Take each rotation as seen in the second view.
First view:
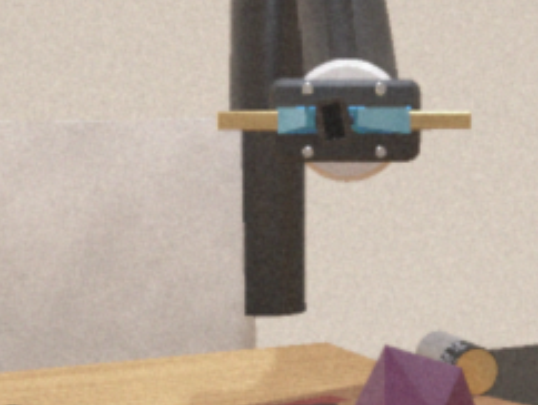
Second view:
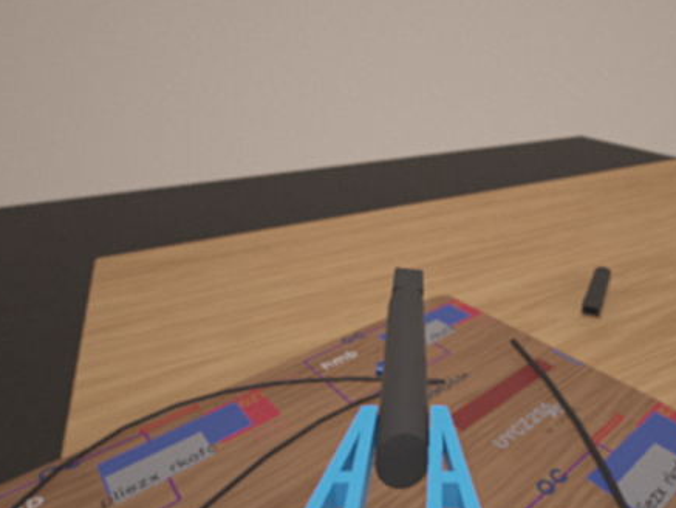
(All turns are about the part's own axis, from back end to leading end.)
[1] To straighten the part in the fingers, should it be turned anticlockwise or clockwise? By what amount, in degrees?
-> 9° anticlockwise

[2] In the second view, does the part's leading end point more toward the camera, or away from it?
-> away

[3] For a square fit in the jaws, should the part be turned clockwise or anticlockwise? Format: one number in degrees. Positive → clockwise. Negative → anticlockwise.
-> -9
